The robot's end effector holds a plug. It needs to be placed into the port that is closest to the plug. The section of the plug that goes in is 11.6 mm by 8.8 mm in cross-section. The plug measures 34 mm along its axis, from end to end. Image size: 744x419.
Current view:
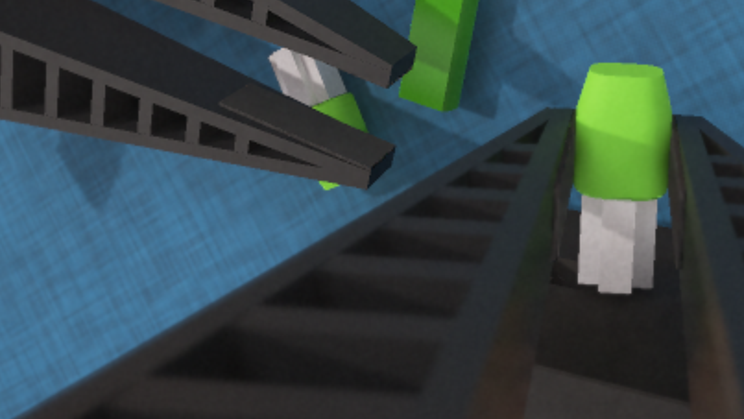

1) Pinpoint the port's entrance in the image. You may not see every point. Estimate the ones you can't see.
(577, 271)
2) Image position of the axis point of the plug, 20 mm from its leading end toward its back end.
(621, 156)
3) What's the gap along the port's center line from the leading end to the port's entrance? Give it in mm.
1.5 mm
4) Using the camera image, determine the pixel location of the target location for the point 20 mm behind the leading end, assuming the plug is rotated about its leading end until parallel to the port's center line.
(621, 156)
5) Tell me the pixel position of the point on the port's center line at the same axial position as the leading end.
(577, 263)
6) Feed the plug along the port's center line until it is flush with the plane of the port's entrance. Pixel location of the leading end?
(614, 286)
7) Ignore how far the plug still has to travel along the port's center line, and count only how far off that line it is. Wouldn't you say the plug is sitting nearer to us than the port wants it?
Yes
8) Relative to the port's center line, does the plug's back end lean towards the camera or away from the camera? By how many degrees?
0 degrees
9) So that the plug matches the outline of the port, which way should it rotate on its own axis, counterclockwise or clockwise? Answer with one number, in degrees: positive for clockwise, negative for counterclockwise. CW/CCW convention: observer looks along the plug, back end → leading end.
17
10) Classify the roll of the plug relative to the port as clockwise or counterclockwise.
counterclockwise
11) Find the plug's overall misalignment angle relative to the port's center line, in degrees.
0
